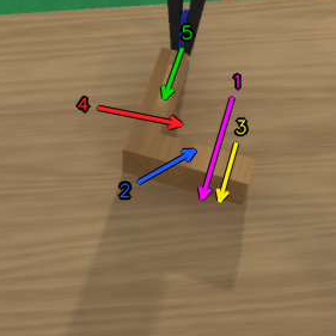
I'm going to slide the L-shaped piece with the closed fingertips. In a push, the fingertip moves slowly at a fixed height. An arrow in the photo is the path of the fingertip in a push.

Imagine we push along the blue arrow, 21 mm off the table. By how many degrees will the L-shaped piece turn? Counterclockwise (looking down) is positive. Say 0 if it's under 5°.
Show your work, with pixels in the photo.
The push goes from [139, 182] to [193, 151].
In the photo, it goes mostly right.
The center of mass is at [174, 135].
The push's line passes below the center of mass.
Pushing right, below the center of mass, turns it counterclockwise.
Answer: 15
